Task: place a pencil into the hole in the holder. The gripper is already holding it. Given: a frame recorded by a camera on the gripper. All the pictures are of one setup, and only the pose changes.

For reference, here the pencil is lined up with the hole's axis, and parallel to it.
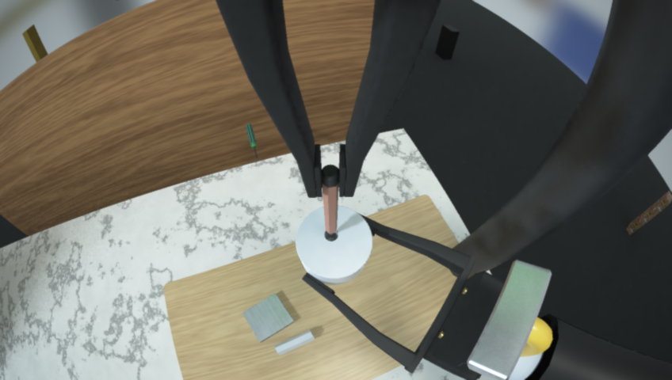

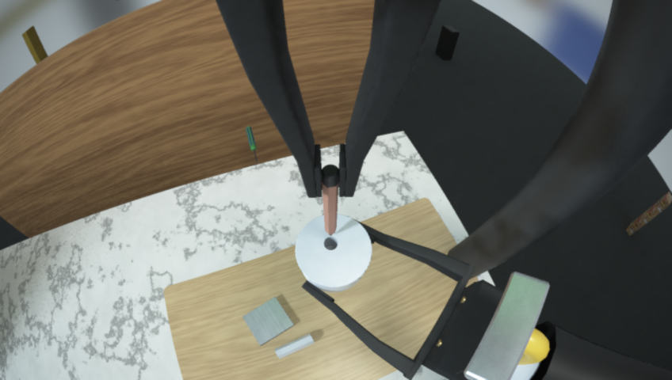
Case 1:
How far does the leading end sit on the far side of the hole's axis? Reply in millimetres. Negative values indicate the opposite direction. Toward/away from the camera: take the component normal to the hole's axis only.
5.2
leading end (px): (330,235)
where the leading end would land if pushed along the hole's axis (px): (330,236)
